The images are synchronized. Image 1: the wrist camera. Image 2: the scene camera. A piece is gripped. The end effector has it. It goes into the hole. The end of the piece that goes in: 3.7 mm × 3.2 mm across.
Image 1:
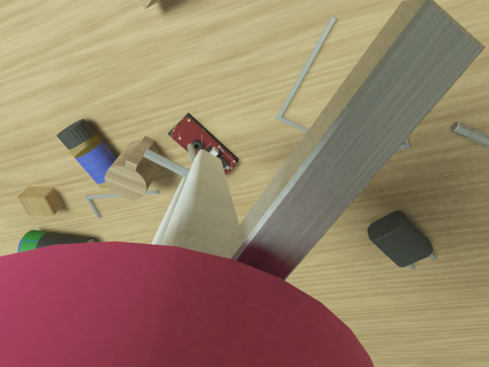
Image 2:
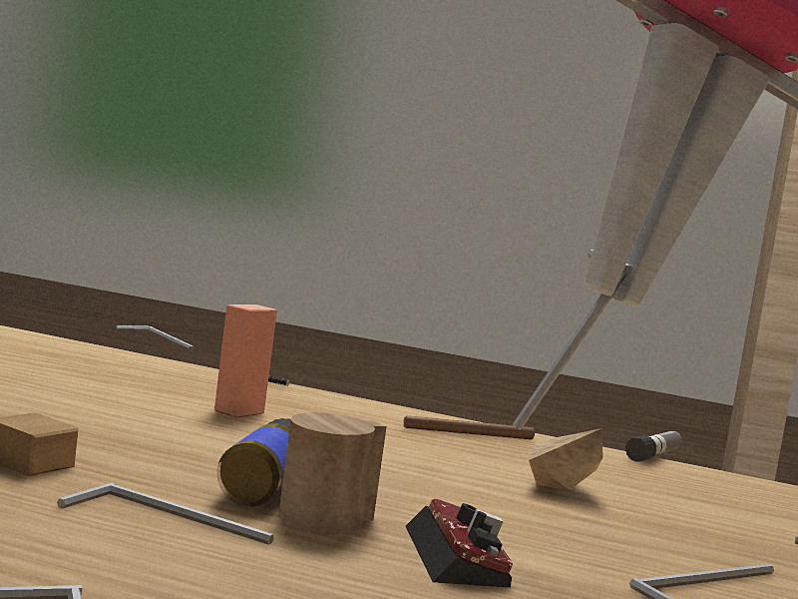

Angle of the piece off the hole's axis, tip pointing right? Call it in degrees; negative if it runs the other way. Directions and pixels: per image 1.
-7

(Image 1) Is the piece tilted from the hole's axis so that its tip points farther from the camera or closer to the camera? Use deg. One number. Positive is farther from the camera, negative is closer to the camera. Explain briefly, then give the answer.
Tip at (190, 146)
30 mm back along its center line: (193, 157)
If it were straight, that would be at (184, 165)
The difference has a component of 8.8 px closer to the camera
At about 1.78 px/mm, that's 8.8 / 1.78 = 4.9 mm
Its rear end leans asin(4.9 / 30) = 9° that way, so its tip points farther from the camera
Final answer: +9

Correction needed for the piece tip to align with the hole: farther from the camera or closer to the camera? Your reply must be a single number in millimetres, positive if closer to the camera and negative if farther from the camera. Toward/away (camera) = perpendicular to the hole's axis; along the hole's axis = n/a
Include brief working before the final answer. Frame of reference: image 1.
Image 1: tip at (190, 146), hole at (196, 146)
Image 2: tip at (516, 427), hole at (470, 507)
Let g be the gap along the axis, d the offset away from image 1's camera, and s the offset to the right in image 1
s ≈ -4.1 mm
In image 1 it looks 0.6 mm out along the axis: 0.34 g + 0.94 d + 0.02 s = 0.6
In image 2 it looks 32.5 mm out along the axis: 0.98 g - 0.16 d - 0.14 s = 32.5
Solving: g = 30.9 mm, d = -10.4 mm
Final answer: -10.4

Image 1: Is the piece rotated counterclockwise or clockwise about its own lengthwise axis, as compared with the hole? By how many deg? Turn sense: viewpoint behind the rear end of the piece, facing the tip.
Hard to tell from this view: probably between 15° clockwise and 18° counterclockwise. A closer look or another angle would help.

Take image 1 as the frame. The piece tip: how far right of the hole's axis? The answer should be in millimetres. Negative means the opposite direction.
-4.1

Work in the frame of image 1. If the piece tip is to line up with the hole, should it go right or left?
right

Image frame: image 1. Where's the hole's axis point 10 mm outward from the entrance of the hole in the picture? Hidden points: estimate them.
(195, 151)

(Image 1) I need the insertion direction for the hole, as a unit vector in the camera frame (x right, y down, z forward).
[-0.06, -0.44, 0.90]

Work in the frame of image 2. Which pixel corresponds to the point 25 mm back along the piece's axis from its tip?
(556, 369)

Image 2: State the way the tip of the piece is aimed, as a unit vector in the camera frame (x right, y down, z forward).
[-0.56, 0.83, 0.04]

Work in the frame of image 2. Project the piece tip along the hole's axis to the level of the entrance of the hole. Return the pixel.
(483, 506)

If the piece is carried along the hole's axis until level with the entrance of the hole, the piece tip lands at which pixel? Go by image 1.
(194, 131)

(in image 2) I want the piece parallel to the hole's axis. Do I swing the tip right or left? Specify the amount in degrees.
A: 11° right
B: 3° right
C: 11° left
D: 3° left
A
